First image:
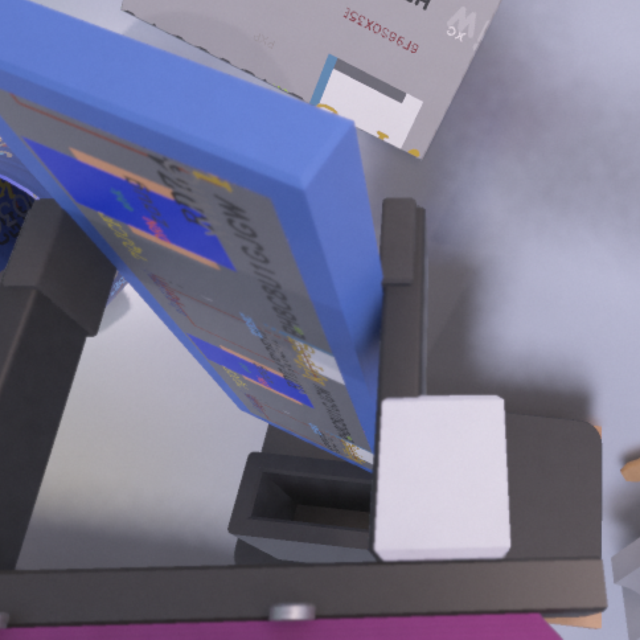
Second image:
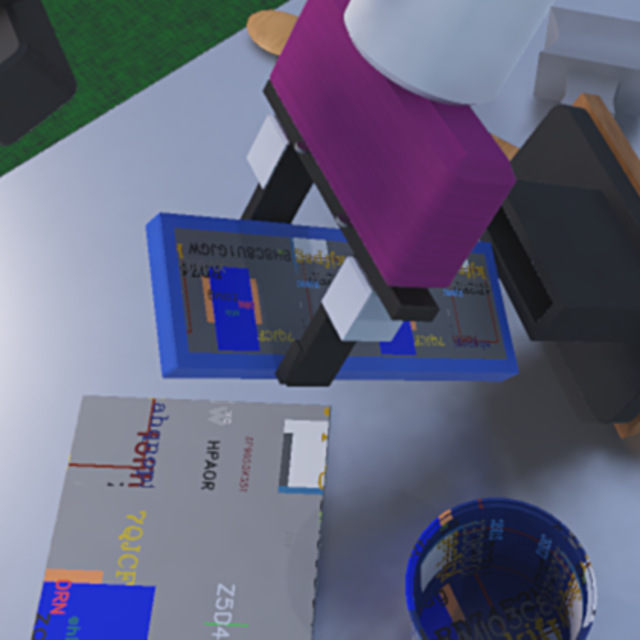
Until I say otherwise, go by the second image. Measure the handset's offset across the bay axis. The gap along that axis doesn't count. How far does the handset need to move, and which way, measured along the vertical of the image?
20.0 mm toward the top
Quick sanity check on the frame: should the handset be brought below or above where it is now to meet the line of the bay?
Above
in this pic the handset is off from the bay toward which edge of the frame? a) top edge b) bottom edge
b
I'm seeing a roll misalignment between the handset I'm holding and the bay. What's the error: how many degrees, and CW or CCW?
18.0° CW
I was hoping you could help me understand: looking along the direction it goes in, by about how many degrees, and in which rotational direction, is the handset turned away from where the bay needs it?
18.0° clockwise
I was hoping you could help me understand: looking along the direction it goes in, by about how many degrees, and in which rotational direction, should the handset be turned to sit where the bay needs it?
18.0° counterclockwise
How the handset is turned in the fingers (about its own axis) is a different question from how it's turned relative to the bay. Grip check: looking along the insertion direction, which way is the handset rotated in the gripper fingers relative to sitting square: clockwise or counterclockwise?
Clockwise
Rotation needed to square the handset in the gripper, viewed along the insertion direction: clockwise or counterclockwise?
Counterclockwise
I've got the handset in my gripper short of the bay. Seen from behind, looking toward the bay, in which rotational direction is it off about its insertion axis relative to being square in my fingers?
Clockwise
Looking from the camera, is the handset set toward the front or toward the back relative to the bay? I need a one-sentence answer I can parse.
It is set toward the back.
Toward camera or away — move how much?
6.5 mm toward the camera.
